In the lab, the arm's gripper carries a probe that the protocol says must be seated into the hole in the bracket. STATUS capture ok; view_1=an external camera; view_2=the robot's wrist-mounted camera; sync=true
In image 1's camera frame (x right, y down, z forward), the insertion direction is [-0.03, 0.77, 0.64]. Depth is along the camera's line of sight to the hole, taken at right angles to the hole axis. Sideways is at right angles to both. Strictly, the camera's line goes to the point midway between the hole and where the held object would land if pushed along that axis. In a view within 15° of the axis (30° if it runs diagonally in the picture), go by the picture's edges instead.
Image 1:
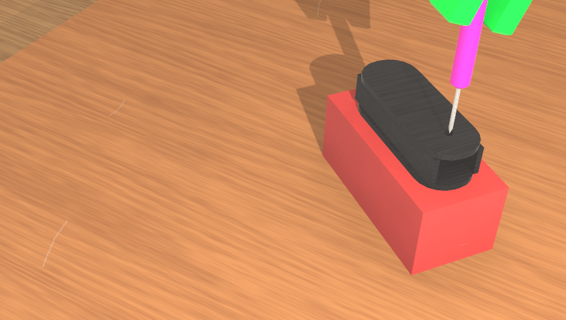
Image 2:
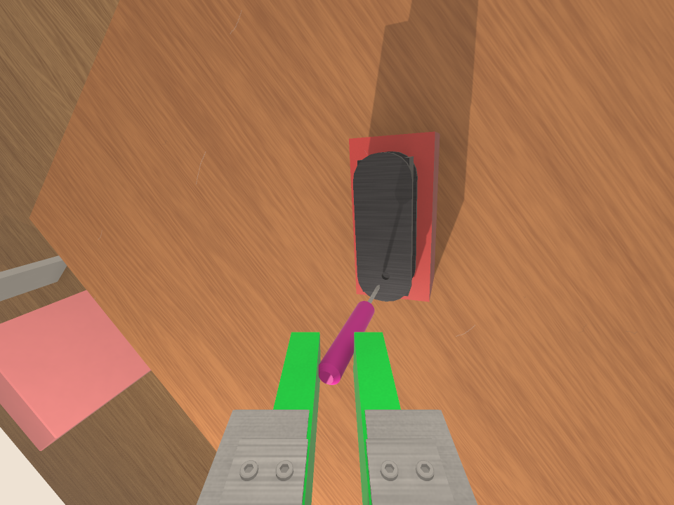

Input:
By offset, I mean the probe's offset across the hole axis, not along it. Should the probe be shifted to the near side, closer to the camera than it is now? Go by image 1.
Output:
No
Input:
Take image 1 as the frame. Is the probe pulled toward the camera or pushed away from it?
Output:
pulled
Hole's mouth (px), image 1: (448, 132)
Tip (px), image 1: (449, 132)
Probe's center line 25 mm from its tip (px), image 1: (458, 91)
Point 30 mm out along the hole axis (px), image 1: (458, 83)
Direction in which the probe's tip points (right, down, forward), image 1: [-0.03, 0.77, 0.64]
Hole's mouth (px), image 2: (385, 276)
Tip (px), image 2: (379, 285)
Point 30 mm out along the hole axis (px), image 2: (372, 298)
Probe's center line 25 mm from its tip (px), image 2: (368, 304)
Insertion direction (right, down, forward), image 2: [0.36, -0.31, 0.88]
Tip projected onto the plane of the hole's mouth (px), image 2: (380, 282)
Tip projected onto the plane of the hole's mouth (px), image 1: (448, 139)
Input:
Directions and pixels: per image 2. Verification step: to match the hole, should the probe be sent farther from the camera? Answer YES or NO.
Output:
NO
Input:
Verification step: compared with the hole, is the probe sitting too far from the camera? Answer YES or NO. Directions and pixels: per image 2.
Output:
YES
